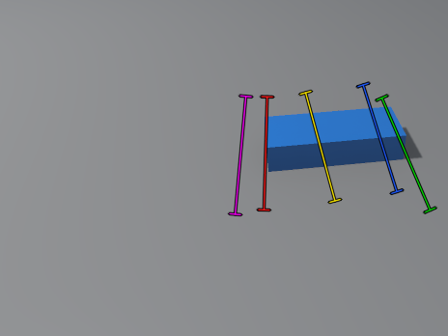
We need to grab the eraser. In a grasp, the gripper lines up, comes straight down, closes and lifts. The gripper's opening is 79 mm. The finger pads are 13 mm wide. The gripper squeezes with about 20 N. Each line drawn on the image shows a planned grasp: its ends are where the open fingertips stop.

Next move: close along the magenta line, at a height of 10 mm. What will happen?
The fingers miss it, and close on air.
